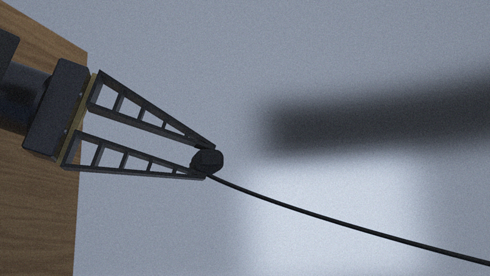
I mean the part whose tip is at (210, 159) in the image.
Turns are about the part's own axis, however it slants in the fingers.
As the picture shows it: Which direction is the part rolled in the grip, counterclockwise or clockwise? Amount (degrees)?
18° counterclockwise
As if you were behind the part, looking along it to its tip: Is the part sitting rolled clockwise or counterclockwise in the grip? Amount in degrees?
18° clockwise
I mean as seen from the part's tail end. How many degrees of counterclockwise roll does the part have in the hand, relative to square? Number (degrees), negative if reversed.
-18
